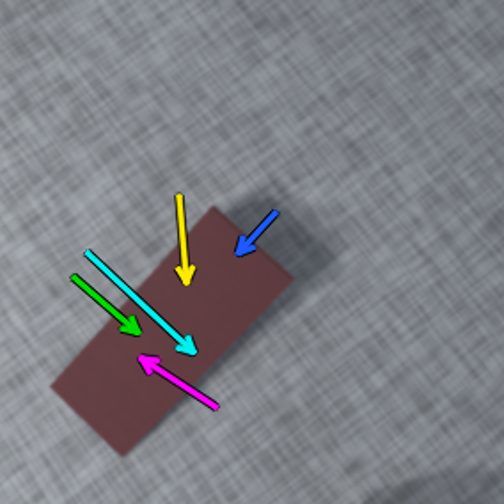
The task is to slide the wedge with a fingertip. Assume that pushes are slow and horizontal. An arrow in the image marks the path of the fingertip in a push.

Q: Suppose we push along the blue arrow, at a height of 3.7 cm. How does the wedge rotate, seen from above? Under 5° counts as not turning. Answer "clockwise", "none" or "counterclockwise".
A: none
